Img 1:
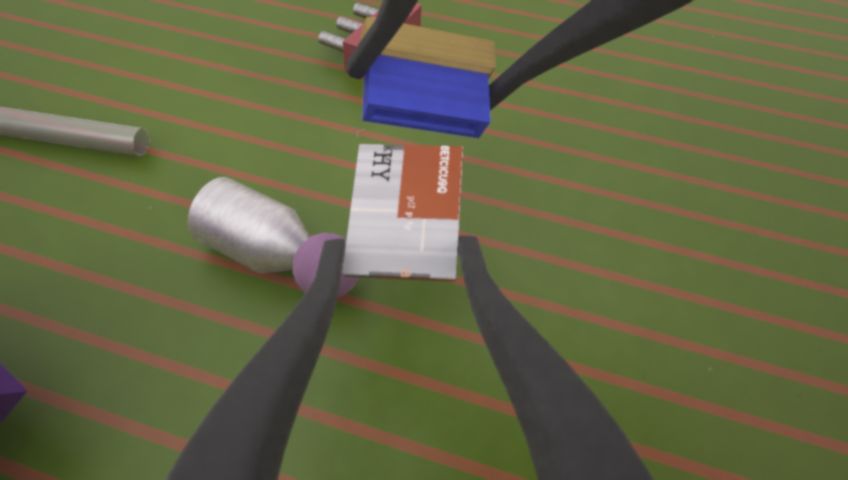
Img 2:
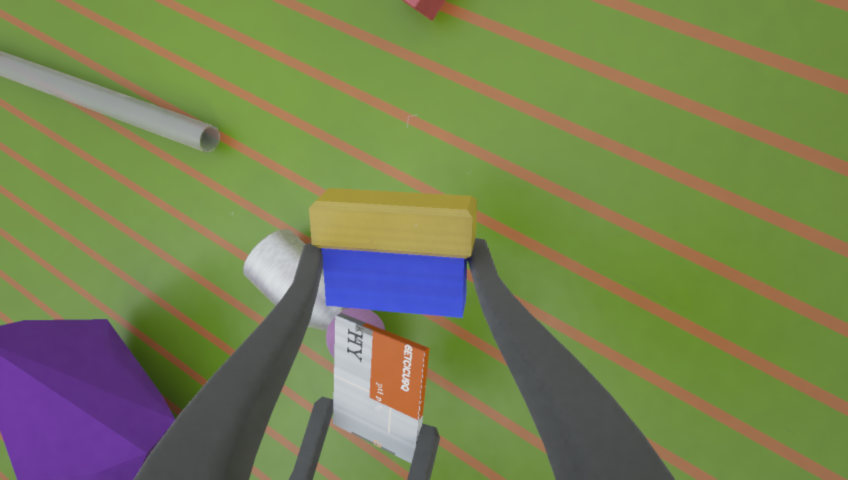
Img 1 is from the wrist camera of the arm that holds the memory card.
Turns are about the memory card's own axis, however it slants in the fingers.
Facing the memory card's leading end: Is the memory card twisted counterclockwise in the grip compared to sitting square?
No
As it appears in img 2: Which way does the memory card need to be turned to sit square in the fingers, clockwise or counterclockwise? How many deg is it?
Counterclockwise, 6.3°
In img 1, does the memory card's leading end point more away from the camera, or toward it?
Away
